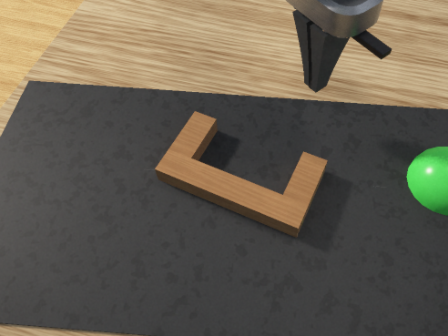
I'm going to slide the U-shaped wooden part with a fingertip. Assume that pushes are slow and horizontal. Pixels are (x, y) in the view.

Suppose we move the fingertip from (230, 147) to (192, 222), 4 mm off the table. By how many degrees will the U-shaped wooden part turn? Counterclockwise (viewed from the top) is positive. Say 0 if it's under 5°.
38
